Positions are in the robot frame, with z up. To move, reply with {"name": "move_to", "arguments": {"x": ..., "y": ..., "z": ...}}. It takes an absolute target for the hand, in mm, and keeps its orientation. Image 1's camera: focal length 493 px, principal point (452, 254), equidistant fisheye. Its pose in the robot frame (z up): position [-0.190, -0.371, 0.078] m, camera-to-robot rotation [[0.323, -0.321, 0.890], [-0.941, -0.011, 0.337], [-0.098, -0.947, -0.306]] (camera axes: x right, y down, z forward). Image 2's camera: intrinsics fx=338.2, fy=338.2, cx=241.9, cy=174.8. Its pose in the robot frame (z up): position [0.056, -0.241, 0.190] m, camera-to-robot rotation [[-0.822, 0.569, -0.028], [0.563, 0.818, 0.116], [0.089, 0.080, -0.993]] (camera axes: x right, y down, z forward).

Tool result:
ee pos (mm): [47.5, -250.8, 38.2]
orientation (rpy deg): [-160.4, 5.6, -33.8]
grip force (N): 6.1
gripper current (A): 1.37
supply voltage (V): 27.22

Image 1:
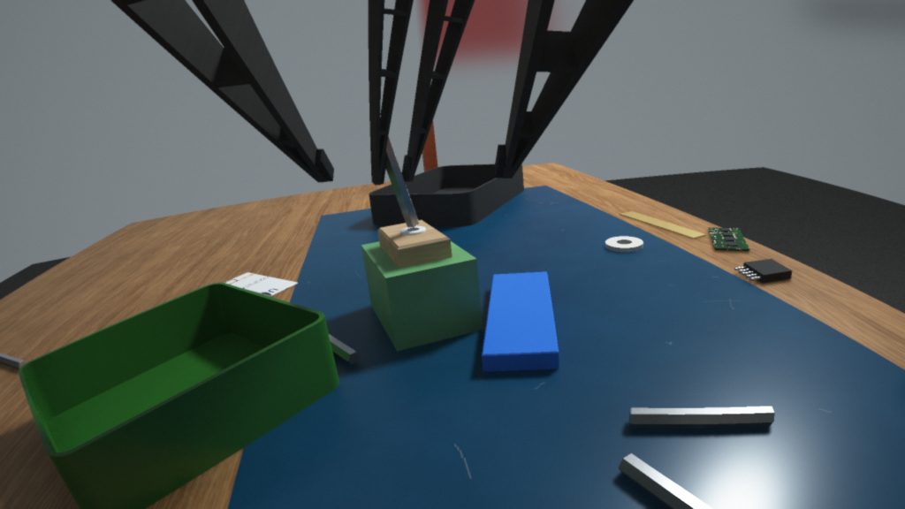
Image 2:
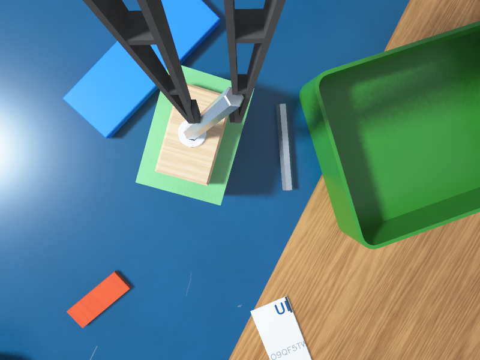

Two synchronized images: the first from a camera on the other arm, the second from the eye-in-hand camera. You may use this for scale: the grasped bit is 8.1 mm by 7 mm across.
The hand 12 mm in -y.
{"name": "move_to", "arguments": {"x": 47.5, "y": -262.8, "z": 38.2}}
